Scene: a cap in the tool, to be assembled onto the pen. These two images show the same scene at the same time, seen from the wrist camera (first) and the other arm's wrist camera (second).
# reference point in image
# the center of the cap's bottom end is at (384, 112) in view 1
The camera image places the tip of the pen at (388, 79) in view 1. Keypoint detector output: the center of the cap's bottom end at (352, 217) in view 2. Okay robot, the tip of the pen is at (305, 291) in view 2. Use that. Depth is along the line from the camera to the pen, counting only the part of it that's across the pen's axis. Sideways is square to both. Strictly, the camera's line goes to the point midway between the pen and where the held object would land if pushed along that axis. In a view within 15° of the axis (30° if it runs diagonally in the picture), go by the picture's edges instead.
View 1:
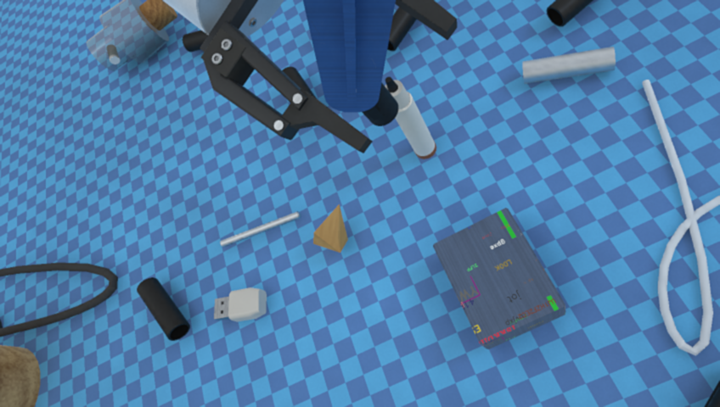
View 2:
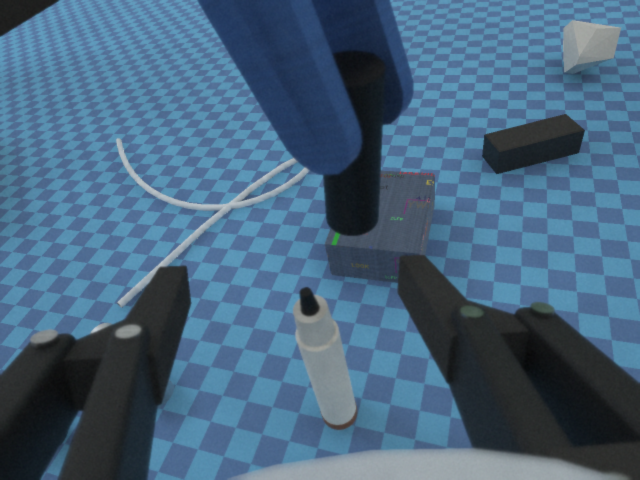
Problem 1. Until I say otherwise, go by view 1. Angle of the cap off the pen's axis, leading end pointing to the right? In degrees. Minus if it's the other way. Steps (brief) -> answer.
Leading end at (384, 112)
10 mm back along its center line: (373, 99)
If it were straight, that would be at (376, 98)
The difference has a component of 2.7 px to the left
At about 2.48 px/mm, that's 2.7 / 2.48 = 1.1 mm
Its top leans asin(1.1 / 10) = 6° that way, so its leading end points to the right
Final answer: 6
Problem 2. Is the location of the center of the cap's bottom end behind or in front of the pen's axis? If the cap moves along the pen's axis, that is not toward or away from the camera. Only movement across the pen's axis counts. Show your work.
View 1: leading end at (384, 112), pen at (388, 79)
View 2: leading end at (352, 217), pen at (305, 291)
Let g be the gap along the axis, d the offset away from view 1's camera, and s the offset to the right in view 1
s ≈ -8.6 mm
In view 1 it looks -10.9 mm out along the axis: 0.66 g + 0.75 d + 0.02 s = -10.9
In view 2 it looks 15.4 mm out along the axis: 0.65 g - 0.67 d + 0.36 s = 15.4
Solving: g = 7.2 mm, d = -20.6 mm
Final answer: in front
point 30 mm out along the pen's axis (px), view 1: (364, 35)
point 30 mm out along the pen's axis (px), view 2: (280, 202)
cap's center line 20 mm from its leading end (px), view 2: (351, 157)
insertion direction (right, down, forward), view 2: [0.15, 0.69, 0.71]
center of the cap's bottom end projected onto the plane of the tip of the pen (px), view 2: (355, 236)
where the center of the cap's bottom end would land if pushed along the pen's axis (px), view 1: (389, 120)
